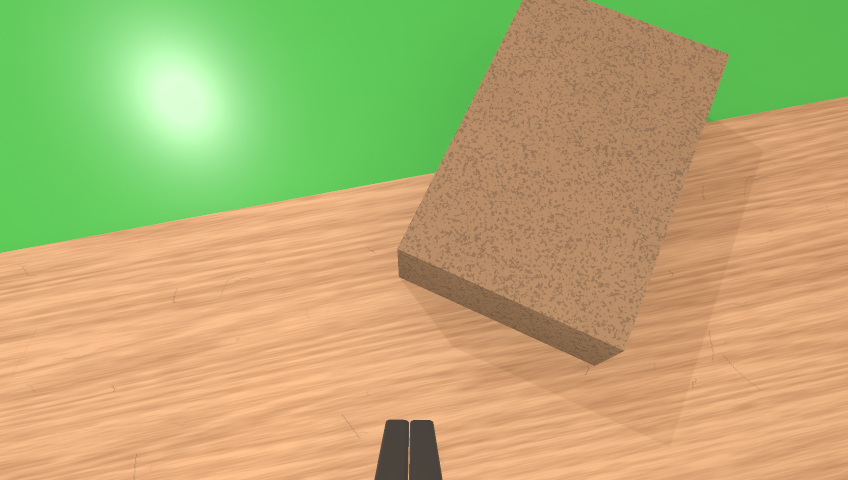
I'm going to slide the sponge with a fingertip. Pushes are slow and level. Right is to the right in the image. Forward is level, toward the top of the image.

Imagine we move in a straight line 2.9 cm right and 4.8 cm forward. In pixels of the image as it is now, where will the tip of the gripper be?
(517, 273)

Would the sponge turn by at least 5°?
No.

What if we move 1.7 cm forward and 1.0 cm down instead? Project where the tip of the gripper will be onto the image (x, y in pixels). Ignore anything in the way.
(409, 392)

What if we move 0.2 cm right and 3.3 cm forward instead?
(418, 326)

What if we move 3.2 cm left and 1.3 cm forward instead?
(279, 405)

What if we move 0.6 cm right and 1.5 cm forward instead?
(431, 395)
